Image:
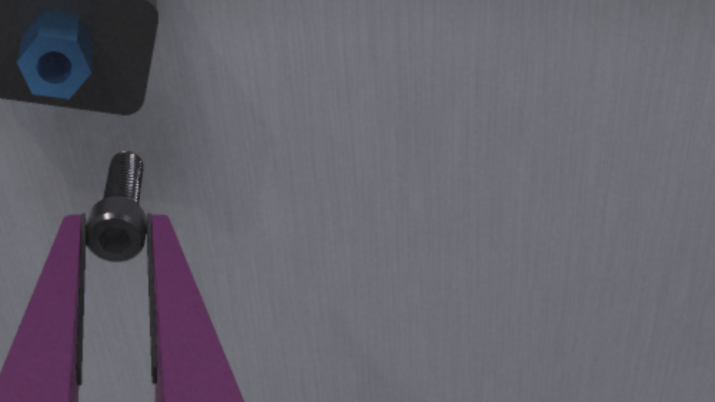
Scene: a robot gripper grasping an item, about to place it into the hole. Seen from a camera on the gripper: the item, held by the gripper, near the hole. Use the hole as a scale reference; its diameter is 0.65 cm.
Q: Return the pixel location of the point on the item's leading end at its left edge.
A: [110, 163]
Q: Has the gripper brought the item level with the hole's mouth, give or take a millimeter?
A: no
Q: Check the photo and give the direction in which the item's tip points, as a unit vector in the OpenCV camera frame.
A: [0.00, -0.53, 0.85]
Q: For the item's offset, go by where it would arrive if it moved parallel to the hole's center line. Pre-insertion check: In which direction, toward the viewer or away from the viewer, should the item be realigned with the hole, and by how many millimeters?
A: Toward the viewer, 9.5 mm
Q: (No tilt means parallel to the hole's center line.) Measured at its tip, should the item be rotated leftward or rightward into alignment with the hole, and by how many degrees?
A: Leftward, 5.3°
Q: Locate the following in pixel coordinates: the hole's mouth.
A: [54, 67]
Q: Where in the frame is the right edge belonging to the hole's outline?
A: [72, 69]
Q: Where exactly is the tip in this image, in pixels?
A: [126, 164]
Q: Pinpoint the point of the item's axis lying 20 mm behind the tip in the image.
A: [116, 229]
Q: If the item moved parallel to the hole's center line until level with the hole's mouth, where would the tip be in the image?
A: [125, 118]
